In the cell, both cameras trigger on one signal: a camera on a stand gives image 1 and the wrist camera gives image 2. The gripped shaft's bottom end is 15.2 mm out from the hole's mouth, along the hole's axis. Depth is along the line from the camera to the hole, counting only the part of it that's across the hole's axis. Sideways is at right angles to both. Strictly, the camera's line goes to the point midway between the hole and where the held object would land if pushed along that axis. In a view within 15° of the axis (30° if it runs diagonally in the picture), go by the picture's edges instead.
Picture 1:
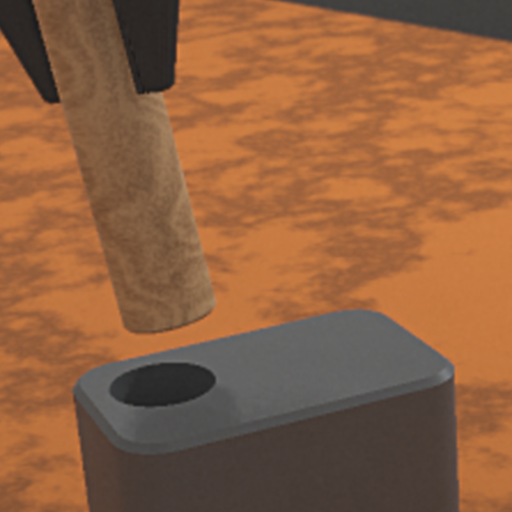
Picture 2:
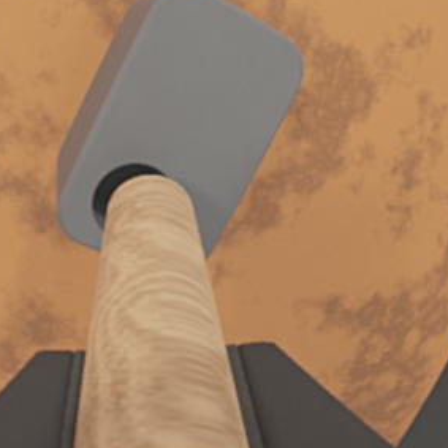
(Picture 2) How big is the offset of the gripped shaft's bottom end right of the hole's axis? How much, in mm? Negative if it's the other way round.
2.8

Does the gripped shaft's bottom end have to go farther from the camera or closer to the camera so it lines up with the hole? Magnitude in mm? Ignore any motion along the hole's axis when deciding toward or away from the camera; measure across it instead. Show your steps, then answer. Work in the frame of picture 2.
Picture 2: tip at (150, 213), hole at (134, 203)
Picture 1: tip at (171, 318), hole at (162, 384)
Let g be the gap along the axis, d the offset away from picture 2's camera, and s the offset to the right in picture 2
s ≈ 2.8 mm
In picture 2 it looks 3.8 mm out along the axis: 0.4 g + 0.92 d - 0.02 s = 3.8
In picture 1 it looks 14.2 mm out along the axis: 0.92 g - 0.37 d - 0.17 s = 14.2
Solving: g = 15.0 mm, d = -2.3 mm
Answer: 2.3 mm farther

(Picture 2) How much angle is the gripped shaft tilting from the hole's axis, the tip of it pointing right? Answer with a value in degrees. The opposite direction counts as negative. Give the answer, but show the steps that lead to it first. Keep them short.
Tip at (150, 213)
50 mm back along its center line: (155, 348)
If it were straight, that would be at (210, 334)
The difference has a component of 55.9 px left
At about 6.39 px/mm, that's 55.9 / 6.39 = 8.7 mm
Its tail end leans asin(8.7 / 50) = 10° that way, so its tip points right
Answer: 10

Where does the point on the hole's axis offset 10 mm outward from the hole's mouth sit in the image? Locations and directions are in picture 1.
(157, 343)

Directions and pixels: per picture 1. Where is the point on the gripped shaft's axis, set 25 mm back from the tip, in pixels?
(142, 210)

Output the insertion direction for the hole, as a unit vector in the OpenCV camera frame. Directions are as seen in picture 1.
[0.08, 0.92, 0.38]

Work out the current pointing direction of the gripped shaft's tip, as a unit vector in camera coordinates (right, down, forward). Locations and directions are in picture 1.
[0.23, 0.93, 0.29]

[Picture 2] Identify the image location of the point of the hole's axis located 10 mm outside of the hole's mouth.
(140, 217)

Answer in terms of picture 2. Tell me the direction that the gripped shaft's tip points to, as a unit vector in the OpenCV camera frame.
[-0.06, -0.31, 0.95]

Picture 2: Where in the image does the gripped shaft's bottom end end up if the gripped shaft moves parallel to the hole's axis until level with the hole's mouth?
(140, 192)

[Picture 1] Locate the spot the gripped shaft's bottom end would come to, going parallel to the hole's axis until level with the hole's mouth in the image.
(177, 380)

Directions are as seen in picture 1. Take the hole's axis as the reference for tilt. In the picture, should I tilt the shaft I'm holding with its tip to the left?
Yes

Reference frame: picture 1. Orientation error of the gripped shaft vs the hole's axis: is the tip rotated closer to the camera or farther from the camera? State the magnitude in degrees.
6 deg closer

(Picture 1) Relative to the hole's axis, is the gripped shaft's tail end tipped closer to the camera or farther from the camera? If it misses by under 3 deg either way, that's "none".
farther

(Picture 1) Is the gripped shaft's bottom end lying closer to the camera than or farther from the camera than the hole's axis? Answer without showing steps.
farther

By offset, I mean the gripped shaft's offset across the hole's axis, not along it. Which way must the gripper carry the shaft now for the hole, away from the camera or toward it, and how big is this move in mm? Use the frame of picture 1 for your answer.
Toward the camera, 1.0 mm.
